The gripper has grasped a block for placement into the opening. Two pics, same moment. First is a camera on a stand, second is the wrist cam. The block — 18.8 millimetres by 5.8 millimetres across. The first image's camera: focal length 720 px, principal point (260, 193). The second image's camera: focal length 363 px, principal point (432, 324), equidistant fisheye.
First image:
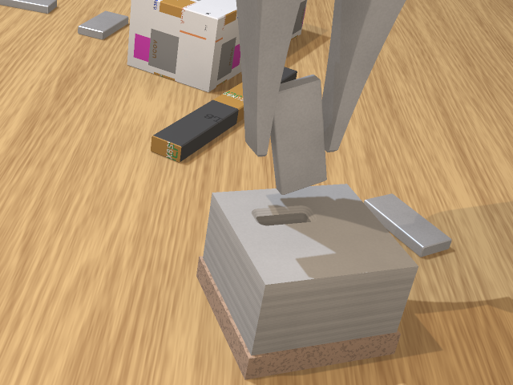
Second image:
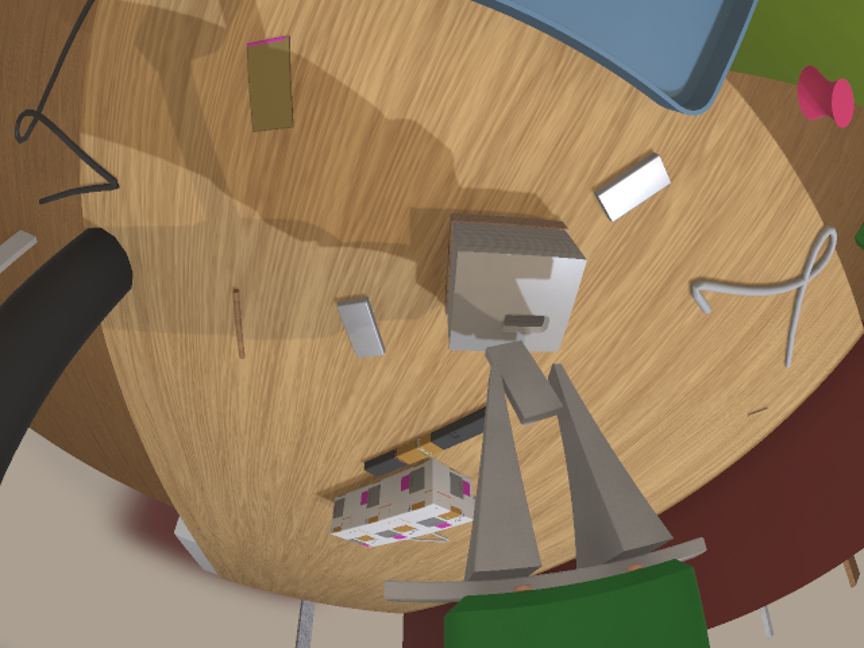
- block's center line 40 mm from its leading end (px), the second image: (541, 413)
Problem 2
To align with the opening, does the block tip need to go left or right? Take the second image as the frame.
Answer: right
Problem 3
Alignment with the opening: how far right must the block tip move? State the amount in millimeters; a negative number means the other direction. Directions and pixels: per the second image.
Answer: 13.0
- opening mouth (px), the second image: (525, 323)
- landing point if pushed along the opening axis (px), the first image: (298, 198)
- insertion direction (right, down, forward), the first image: [-0.15, 0.85, 0.51]
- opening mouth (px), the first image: (284, 215)
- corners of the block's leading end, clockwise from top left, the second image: (486, 347), (520, 340), (519, 347), (485, 355)
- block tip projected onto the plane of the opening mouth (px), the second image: (501, 339)
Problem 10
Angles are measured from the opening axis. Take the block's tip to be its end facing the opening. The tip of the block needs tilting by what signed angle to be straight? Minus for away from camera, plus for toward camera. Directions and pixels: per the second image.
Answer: -7°
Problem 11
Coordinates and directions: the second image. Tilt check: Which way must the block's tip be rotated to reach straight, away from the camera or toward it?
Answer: The tip must be rotated 7° away from the camera.
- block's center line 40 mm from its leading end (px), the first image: (293, 88)
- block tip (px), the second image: (503, 347)
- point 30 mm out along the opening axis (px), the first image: (299, 141)
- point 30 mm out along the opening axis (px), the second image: (539, 369)
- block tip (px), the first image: (301, 184)
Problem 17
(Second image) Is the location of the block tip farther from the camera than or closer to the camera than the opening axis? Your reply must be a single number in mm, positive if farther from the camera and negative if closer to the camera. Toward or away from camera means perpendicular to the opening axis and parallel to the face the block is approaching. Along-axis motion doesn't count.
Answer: 5.6
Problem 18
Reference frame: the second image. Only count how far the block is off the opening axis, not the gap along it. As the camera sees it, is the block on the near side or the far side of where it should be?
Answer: the far side
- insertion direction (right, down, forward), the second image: [0.00, -0.62, 0.78]
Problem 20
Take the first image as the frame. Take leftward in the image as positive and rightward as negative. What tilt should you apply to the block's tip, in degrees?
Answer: 14°
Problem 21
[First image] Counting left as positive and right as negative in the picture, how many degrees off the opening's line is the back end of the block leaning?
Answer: 14°
